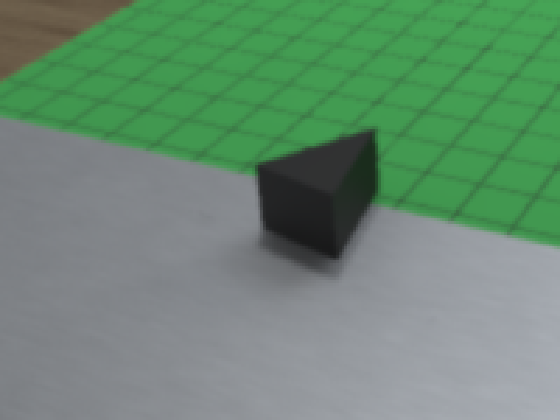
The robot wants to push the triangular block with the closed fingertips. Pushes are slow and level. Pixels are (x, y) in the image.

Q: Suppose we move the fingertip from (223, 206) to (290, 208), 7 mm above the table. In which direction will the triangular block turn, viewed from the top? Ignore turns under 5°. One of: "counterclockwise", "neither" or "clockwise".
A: counterclockwise
